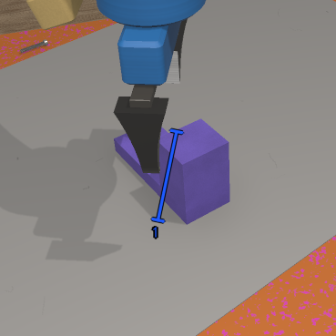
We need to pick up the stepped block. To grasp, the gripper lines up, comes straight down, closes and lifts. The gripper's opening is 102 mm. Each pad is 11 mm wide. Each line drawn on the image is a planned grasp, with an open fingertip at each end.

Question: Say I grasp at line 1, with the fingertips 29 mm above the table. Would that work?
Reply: No
